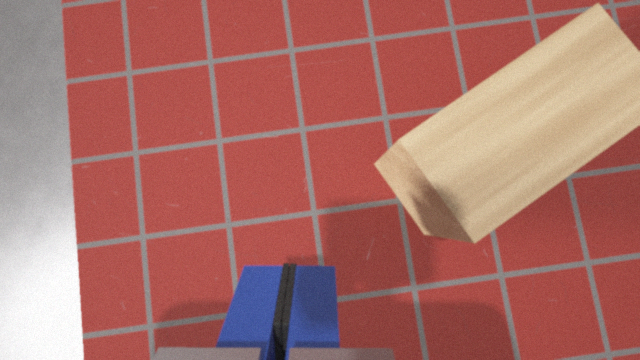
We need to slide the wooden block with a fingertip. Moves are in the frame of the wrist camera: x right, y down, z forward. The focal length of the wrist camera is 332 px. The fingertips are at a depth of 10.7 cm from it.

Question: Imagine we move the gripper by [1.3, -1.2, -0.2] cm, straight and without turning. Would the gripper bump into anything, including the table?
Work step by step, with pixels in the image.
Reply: Path of the gripper's tip: [291, 291] to [331, 255]
Height above the table: 4.7 cm to 5.0 cm
Nothing is in the way.
Answer: No.

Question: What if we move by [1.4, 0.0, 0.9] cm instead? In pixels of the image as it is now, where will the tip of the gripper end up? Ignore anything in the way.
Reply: [334, 282]

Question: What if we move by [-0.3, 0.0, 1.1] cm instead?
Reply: [286, 280]

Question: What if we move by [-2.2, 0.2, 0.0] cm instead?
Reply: [224, 297]

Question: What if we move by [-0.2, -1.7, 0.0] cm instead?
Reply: [285, 238]

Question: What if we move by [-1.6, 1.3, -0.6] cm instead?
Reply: [238, 340]

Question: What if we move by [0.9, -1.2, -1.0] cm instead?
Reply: [318, 262]

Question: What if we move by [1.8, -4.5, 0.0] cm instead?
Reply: [347, 151]
